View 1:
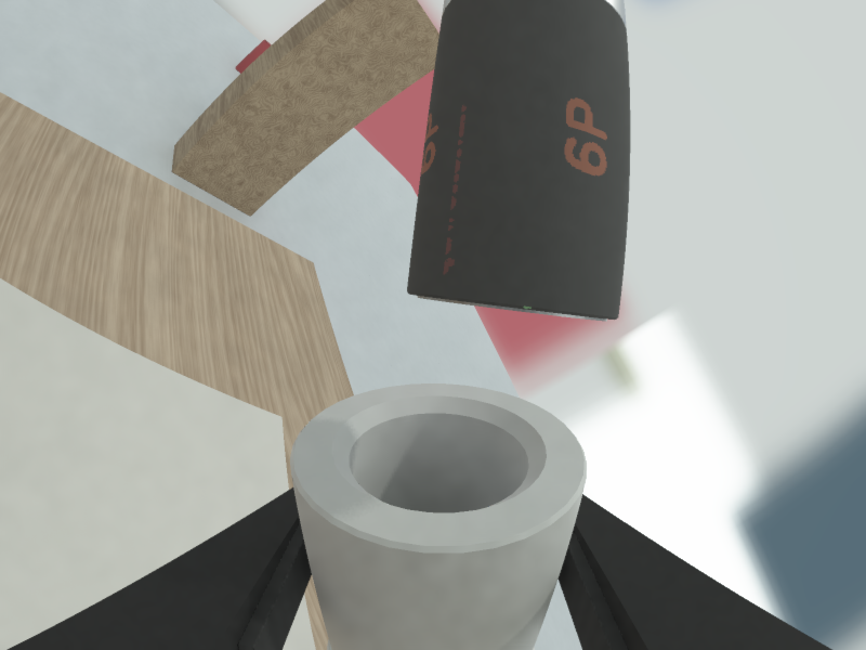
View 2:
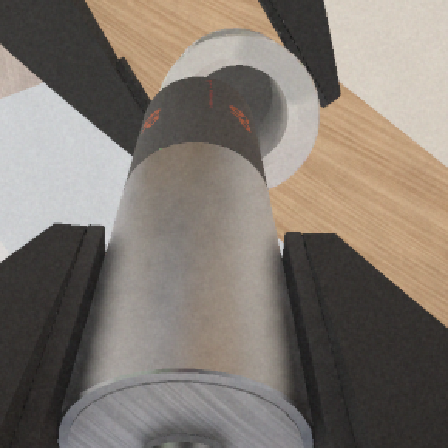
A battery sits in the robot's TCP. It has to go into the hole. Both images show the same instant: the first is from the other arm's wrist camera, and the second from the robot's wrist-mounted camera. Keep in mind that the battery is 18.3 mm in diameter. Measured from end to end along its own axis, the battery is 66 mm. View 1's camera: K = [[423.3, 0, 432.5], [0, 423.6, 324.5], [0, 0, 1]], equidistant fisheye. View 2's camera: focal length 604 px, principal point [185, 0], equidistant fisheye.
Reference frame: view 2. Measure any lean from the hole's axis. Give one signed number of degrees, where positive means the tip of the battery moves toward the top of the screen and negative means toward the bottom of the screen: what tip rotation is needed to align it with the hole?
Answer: -13

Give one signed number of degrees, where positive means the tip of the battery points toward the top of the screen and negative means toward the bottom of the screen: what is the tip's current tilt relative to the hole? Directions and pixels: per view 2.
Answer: 13

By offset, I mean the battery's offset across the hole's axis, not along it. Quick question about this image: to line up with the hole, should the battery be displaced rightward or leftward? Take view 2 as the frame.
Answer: It should be displaced rightward.

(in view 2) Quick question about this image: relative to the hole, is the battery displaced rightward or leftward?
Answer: It's displaced leftward.

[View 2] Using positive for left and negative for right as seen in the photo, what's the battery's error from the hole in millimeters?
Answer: +6.8 mm

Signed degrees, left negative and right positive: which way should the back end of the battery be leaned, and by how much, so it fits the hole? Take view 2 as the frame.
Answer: -2°
